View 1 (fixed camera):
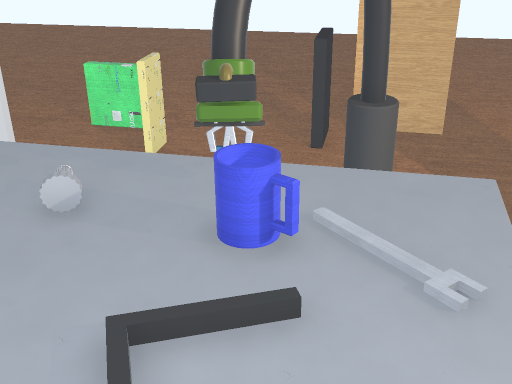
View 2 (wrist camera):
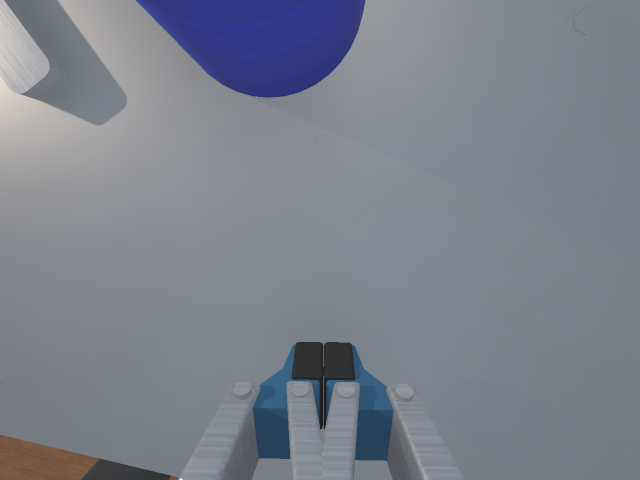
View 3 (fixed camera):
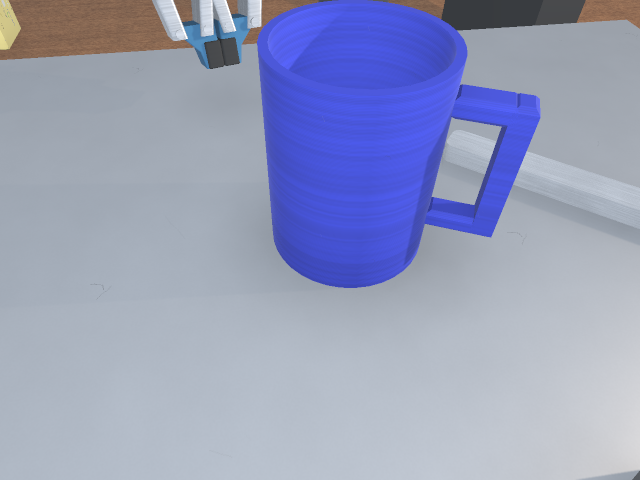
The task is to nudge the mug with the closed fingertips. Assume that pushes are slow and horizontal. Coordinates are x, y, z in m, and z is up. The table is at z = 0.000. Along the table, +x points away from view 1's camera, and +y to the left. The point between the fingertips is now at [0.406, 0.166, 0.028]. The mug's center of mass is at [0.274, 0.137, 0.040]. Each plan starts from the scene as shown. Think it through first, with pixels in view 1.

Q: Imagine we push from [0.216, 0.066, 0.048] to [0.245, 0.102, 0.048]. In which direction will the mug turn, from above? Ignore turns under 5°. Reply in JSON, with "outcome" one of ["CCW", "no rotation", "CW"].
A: Center of mass: [252, 201]
Path: [324, 219] to [286, 206]
The line of the push goes through the center of mass.
That leaves almost no lever to turn it.
Answer: {"outcome": "no rotation"}

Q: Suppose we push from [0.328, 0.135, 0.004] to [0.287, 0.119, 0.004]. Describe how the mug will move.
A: Center of mass: [252, 201]
Path: [254, 208] to [268, 224]
Looking along the push, its line passes 0.021 m left of the center of mass.
Pushing on the left turns it clockwise.
Answer: It slides, and turns clockwise by about 20° (seen from above).
